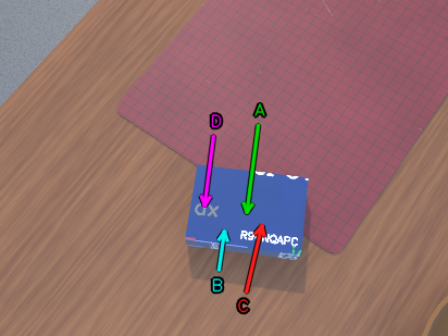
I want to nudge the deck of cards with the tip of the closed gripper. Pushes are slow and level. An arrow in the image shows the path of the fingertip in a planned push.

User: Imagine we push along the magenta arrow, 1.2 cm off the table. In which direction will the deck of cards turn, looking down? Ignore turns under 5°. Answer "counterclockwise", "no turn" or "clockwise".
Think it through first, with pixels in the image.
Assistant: The push goes from (213, 136) to (204, 205).
In the image, it goes mostly down.
The center of mass is at (246, 212).
The push's line passes left of the center of mass.
Pushing down, left of the center of mass, turns it counterclockwise.
Answer: counterclockwise
